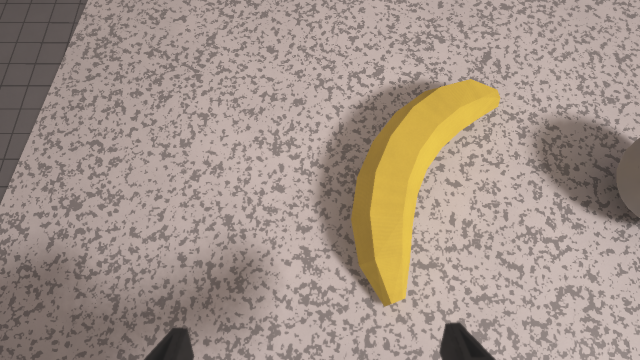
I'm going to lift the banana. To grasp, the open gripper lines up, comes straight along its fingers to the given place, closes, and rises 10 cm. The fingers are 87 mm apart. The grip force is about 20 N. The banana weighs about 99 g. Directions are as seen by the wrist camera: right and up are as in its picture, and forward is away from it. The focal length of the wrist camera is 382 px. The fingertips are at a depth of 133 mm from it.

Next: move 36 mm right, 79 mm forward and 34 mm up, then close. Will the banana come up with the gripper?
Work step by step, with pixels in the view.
Open fingertips: [304, 219] and [461, 216]
Their height above the table: 17 mm
Way in: clear.
The fingers overlap it by 21 mm from their tips.
Width at the pads: 33 mm
Once gripped, the pads press on it about 5° from head-on.
Weight: about 99 g
Center of mass: [412, 162]
The pads can hold that.
Answer: Yes

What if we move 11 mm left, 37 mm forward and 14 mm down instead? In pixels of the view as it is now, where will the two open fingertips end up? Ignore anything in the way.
[195, 338] and [391, 335]

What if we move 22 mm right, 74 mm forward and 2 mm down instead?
[278, 287] and [439, 284]
